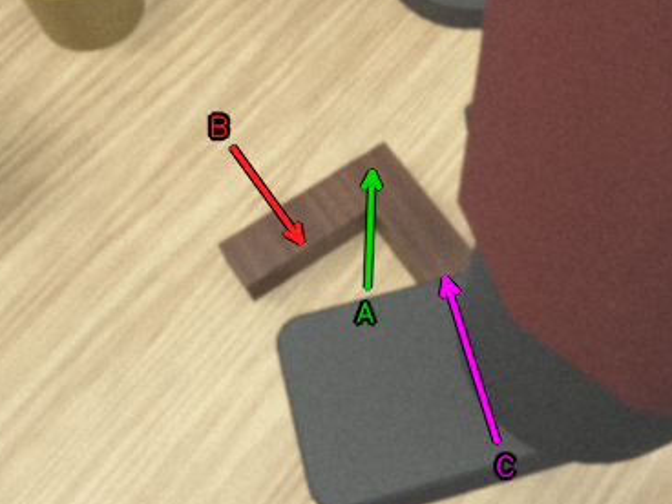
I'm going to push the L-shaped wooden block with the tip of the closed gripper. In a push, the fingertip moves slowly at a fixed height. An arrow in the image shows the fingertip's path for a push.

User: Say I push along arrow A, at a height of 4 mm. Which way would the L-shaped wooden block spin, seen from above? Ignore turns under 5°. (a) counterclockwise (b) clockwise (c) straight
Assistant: b
